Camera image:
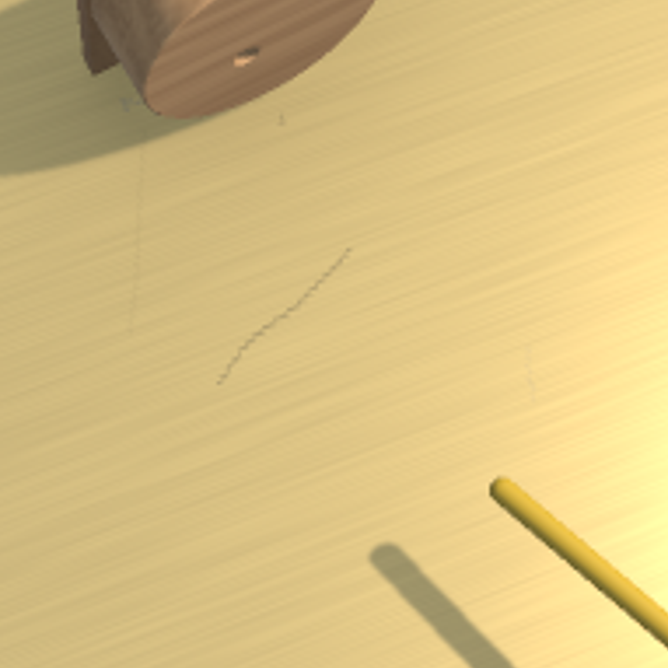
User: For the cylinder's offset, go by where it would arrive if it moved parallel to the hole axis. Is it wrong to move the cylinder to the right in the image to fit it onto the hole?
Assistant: No

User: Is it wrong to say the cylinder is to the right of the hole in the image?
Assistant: Yes

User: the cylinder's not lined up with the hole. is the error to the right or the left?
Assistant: to the left

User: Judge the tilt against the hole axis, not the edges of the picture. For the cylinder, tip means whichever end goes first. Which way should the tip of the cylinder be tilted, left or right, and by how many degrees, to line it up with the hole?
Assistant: Right, 17.9 degrees

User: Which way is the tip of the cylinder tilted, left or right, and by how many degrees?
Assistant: Left, 17.9 degrees

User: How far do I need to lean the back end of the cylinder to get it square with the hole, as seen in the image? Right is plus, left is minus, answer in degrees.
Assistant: -17.9°
